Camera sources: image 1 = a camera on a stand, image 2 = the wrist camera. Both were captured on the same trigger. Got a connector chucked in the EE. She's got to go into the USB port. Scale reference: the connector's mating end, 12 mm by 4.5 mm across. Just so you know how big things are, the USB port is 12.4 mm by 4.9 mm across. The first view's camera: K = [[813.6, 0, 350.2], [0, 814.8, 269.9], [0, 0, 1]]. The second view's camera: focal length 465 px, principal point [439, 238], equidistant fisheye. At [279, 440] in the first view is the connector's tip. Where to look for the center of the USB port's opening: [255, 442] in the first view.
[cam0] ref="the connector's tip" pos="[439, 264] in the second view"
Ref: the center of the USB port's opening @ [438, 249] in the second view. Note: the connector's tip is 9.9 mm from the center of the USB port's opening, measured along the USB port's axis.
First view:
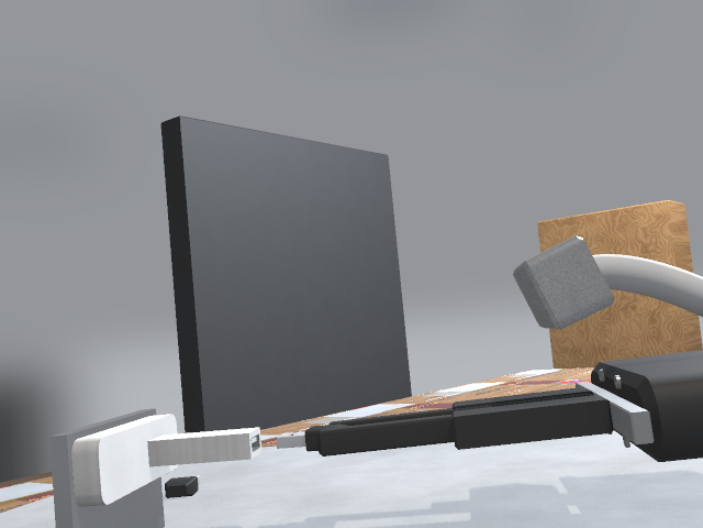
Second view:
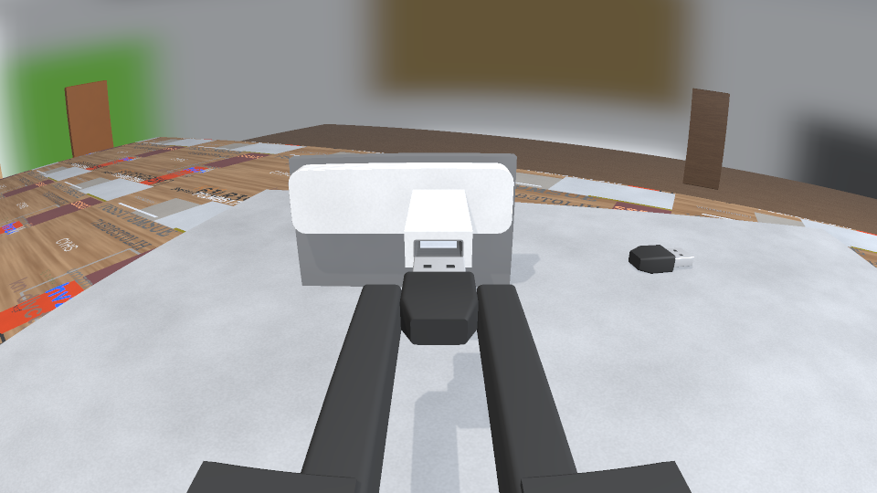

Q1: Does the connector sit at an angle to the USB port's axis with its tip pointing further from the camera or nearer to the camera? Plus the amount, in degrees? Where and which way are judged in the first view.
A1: 0.0 degrees
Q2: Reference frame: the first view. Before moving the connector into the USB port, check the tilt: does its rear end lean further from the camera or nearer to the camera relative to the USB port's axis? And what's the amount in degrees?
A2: 0.0 degrees
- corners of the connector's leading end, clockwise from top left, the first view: [275, 437], [282, 433], [283, 444], [276, 448]
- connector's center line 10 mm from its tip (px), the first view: [303, 439]
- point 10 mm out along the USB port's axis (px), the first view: [279, 440]
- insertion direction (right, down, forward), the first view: [-0.99, 0.10, 0.12]
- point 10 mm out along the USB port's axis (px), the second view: [438, 265]
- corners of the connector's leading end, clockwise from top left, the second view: [414, 256], [463, 256], [463, 273], [414, 273]
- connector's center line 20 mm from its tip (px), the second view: [439, 305]
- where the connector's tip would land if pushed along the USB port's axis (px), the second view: [439, 249]
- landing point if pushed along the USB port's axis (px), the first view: [255, 442]
